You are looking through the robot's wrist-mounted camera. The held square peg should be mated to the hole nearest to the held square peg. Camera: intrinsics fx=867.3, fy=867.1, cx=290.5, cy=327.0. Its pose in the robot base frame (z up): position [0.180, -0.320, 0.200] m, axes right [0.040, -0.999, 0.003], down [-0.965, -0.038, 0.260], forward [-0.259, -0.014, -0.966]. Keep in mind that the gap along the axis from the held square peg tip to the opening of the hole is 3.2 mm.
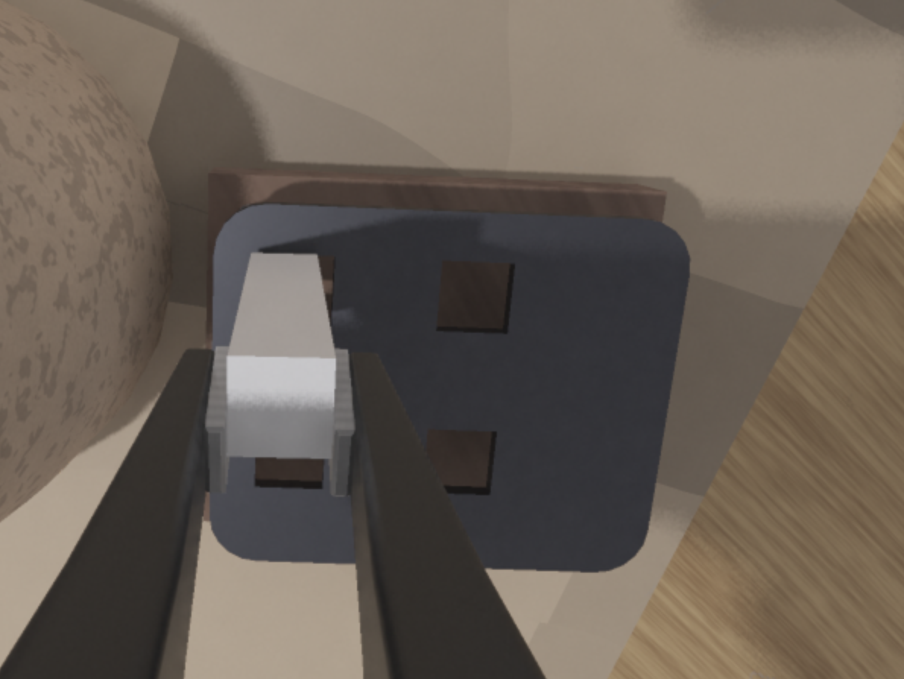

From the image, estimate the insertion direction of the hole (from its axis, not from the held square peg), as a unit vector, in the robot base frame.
[0.00, 0.00, -1.00]
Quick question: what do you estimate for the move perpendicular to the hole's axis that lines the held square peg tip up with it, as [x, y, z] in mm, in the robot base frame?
[-1.5, -2.6, 0.0]
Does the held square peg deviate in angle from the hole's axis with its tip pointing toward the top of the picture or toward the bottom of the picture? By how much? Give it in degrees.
0 degrees
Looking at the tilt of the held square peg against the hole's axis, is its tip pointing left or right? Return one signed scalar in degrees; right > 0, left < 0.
0
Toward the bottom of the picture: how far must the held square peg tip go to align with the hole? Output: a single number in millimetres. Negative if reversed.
2
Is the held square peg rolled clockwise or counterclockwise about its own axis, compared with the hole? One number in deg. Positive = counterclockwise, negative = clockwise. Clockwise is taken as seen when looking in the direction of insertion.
1
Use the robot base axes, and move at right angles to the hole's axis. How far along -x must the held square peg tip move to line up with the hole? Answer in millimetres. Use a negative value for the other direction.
2
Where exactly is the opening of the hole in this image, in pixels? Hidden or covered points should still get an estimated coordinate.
[297, 290]
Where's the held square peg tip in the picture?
[283, 286]
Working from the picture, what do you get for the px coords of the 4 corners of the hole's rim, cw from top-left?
[261, 253], [335, 256], [331, 327], [259, 324]
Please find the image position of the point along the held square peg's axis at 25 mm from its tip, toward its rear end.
[282, 319]
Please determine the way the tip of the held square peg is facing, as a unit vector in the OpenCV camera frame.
[0.00, -0.26, 0.97]
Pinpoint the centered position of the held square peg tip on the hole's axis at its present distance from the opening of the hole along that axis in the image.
[297, 294]
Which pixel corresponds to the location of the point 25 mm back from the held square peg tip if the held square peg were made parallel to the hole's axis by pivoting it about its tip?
[282, 319]
